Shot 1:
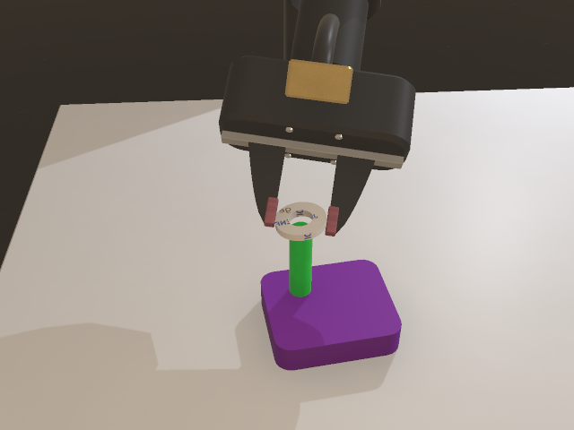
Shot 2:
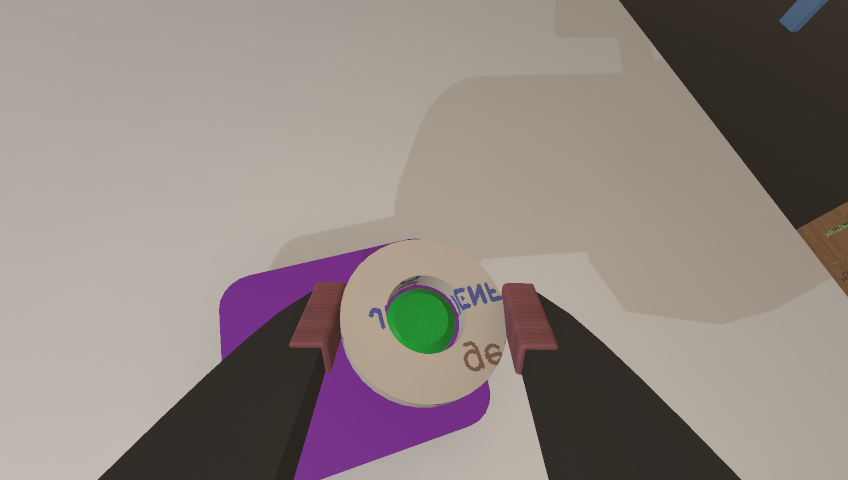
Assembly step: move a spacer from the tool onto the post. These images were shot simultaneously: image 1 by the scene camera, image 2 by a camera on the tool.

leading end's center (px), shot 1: (301, 224)
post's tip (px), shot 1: (300, 227)
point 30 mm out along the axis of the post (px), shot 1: (301, 192)
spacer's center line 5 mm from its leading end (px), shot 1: (300, 218)
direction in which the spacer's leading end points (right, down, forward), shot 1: [0.10, 0.77, 0.63]
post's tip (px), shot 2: (421, 318)
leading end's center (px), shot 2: (421, 320)
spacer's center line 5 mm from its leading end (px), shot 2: (426, 313)
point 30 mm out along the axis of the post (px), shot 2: (436, 258)
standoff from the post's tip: 1.9 mm
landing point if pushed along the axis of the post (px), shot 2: (421, 323)
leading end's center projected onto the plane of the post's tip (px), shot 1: (301, 226)

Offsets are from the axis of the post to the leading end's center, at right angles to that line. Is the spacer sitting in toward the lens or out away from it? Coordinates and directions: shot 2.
in

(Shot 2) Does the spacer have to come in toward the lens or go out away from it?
out

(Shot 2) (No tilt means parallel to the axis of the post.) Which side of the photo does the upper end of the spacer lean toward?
The right.

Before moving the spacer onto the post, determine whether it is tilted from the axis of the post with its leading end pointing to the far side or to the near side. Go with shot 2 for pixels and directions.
near side
